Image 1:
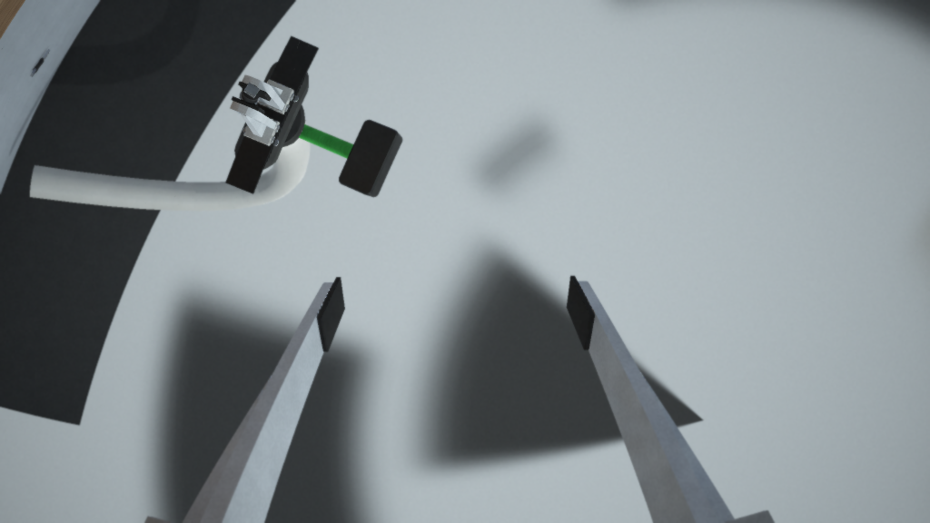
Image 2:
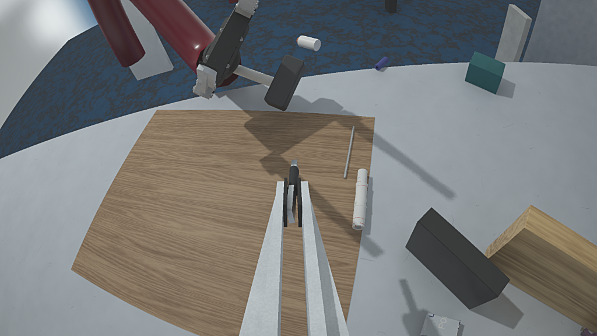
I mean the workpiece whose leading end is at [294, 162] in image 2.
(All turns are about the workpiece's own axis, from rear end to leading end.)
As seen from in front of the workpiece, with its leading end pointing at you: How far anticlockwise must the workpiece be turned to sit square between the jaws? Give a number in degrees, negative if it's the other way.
9

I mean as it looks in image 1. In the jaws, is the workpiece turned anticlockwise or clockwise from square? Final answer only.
clockwise

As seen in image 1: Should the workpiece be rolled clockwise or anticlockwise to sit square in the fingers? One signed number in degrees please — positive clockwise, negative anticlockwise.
-9

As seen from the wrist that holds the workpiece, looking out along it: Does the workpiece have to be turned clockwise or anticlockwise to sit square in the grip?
clockwise
